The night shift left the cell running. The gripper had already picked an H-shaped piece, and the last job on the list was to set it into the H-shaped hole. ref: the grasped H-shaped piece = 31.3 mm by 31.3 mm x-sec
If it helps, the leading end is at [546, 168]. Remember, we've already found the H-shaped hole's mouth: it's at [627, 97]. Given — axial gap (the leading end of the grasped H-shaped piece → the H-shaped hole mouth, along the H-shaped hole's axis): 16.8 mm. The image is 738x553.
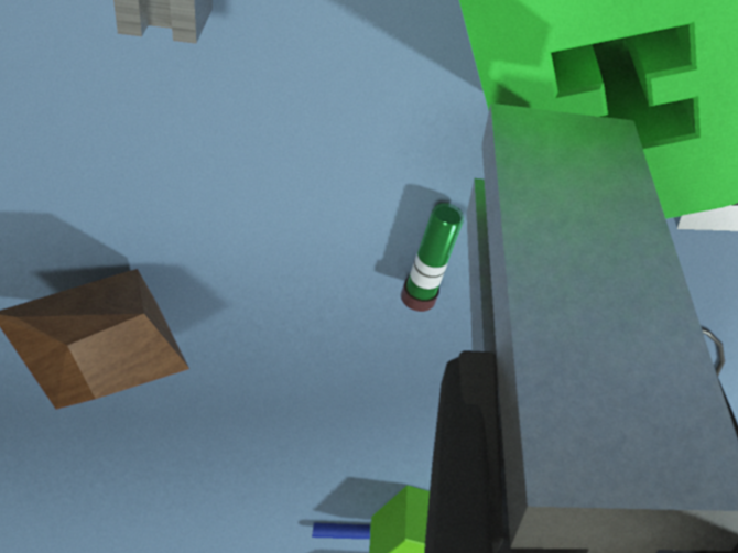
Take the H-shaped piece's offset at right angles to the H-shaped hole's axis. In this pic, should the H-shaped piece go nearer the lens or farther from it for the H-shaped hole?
Nearer

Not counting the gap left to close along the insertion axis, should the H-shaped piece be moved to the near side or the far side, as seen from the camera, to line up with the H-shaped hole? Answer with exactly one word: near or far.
near

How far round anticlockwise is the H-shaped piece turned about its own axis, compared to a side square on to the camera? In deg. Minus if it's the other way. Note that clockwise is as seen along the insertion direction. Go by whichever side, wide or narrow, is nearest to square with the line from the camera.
-20

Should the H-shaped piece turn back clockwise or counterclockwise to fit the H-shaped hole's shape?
counterclockwise

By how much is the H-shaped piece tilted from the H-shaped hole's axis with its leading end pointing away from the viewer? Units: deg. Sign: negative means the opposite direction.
0
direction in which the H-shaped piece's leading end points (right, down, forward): [-0.08, -0.63, 0.78]
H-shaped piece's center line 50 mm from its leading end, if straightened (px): [577, 351]
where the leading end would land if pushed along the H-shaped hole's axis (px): [539, 124]
